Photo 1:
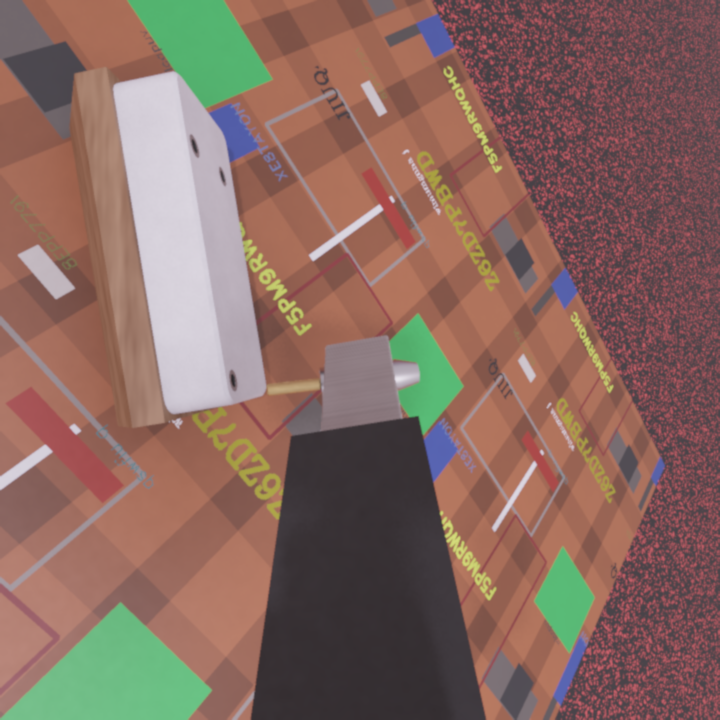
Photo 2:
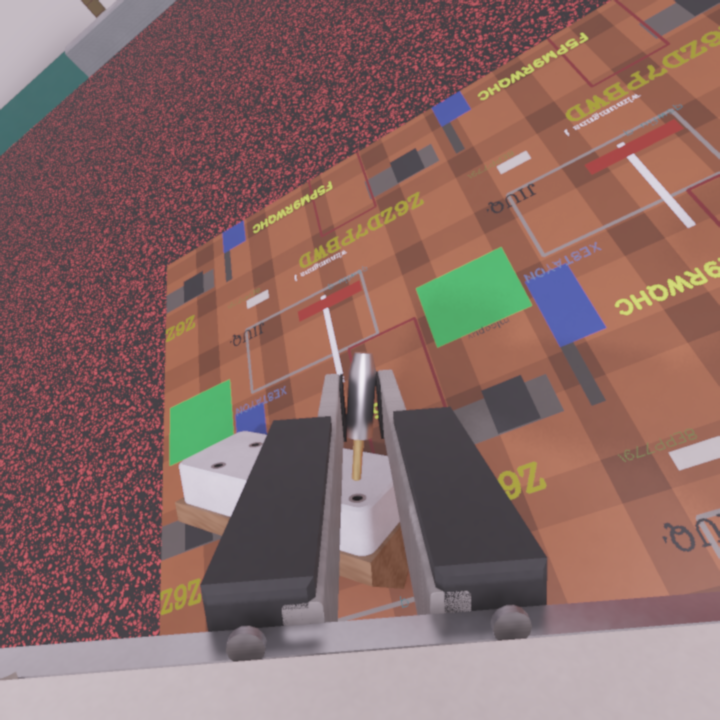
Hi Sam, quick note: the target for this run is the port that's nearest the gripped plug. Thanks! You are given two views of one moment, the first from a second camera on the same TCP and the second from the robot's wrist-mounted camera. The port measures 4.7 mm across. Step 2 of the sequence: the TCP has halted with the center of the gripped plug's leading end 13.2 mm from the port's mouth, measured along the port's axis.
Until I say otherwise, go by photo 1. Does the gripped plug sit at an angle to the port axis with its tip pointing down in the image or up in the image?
up

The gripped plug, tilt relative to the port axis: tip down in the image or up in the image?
up

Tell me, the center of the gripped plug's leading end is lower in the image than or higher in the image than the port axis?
lower

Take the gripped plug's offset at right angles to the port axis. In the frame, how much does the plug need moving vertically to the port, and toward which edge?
5 mm, toward the top edge

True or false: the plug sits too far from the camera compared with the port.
False

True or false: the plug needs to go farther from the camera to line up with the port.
True

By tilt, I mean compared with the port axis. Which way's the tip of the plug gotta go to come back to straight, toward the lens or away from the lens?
Away
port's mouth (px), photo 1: (233, 380)
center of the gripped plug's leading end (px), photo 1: (266, 390)
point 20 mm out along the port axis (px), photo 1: (289, 371)
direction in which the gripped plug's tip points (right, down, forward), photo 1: [-0.99, 0.11, -0.10]
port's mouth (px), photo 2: (357, 498)
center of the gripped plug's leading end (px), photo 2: (356, 479)
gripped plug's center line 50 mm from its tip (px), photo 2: (363, 355)
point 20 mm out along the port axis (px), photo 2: (353, 454)
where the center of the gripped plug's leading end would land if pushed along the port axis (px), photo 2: (358, 509)
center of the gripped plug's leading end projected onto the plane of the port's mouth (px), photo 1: (228, 396)
